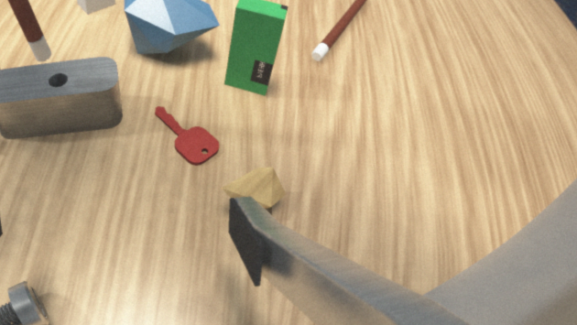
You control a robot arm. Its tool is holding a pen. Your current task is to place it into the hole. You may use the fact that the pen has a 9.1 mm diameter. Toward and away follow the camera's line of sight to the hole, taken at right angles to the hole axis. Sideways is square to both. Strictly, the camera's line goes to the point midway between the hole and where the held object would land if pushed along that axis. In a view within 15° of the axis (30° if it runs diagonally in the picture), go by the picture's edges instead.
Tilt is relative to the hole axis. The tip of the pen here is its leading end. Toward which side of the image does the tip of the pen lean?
Right
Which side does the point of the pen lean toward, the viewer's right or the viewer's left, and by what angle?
The viewer's right, 8.1°
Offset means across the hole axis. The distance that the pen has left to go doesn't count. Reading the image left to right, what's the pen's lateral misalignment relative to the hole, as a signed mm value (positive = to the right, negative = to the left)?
-3.9 mm
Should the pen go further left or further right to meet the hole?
right
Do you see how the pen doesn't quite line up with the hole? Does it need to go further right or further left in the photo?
It needs to go further right.
